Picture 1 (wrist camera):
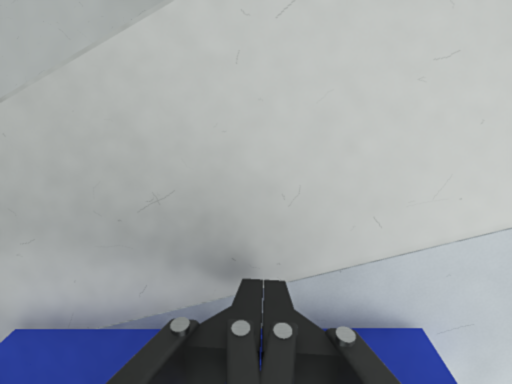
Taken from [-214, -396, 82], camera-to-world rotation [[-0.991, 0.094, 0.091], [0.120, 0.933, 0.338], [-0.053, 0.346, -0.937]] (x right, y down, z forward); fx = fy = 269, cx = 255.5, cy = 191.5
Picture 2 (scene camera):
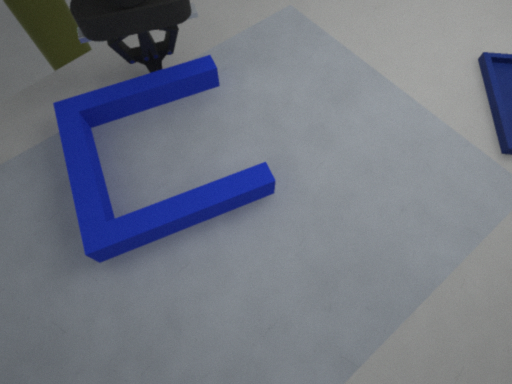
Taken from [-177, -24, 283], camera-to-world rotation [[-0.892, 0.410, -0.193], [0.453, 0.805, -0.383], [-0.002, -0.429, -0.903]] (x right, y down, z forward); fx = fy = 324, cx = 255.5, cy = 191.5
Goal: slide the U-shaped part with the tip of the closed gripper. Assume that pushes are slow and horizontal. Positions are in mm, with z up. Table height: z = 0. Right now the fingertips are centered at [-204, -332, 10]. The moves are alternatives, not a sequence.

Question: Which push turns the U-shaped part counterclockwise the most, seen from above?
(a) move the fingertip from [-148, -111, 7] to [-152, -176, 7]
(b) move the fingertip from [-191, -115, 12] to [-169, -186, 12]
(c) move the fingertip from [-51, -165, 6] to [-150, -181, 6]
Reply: (c)

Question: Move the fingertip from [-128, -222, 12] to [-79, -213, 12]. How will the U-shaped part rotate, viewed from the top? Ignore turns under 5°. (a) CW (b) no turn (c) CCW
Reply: b

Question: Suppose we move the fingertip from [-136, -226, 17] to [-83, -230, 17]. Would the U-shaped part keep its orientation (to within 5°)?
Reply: Yes.

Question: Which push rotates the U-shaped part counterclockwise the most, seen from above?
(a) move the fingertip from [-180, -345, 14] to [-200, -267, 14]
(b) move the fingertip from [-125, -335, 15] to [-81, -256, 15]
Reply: (b)

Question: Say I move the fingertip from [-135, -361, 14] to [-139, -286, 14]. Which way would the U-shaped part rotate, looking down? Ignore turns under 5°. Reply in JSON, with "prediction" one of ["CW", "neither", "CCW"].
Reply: {"prediction": "neither"}

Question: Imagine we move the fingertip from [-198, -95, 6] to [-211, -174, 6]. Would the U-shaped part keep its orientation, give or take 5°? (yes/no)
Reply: no

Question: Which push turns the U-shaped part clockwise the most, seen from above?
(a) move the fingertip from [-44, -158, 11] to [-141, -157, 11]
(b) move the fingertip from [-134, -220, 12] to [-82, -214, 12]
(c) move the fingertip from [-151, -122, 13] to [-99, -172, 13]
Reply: (c)
